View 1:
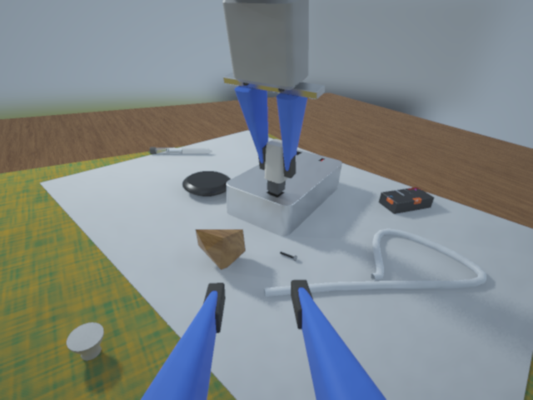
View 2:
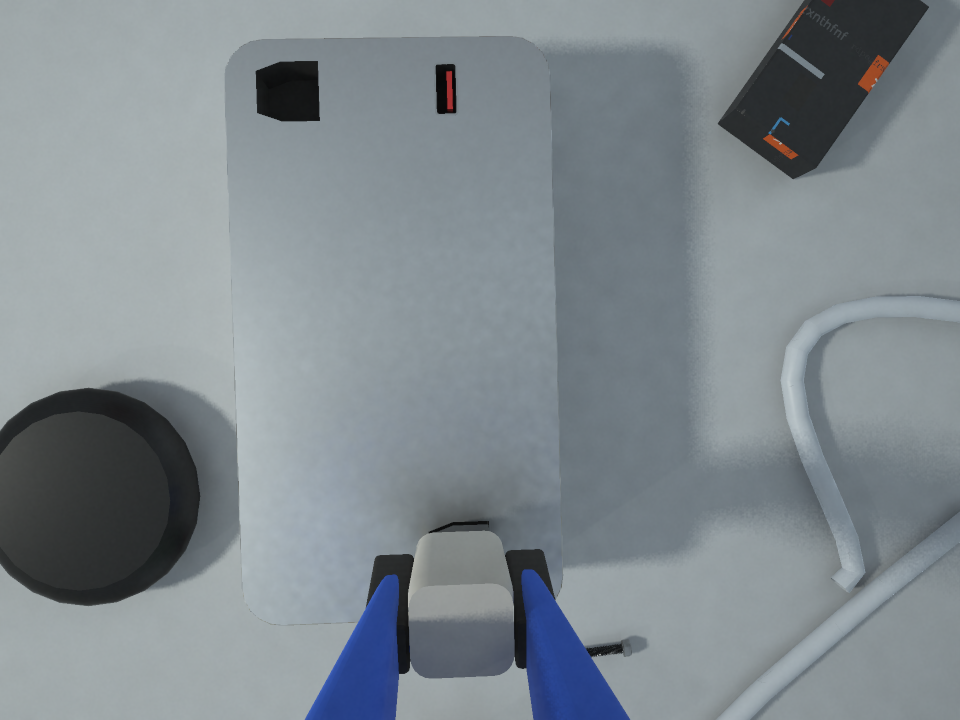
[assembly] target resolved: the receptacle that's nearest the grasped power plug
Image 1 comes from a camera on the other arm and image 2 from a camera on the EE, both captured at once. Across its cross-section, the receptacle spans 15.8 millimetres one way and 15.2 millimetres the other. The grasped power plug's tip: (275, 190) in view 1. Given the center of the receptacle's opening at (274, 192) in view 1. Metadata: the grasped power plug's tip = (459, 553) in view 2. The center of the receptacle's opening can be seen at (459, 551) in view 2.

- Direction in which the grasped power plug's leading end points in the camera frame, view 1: [-0.05, 0.87, 0.49]
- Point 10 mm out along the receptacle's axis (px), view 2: (459, 562)
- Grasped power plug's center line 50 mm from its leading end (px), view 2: (461, 628)
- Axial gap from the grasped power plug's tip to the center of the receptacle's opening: 3.2 mm
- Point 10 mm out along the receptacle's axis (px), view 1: (275, 184)
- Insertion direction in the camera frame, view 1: [-0.05, 0.87, 0.49]
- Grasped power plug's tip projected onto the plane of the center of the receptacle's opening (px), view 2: (459, 549)
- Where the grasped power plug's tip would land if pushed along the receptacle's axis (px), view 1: (275, 192)
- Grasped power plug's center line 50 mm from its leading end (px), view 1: (278, 144)
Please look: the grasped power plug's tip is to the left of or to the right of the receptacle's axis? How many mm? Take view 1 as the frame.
Right, 0.2 mm
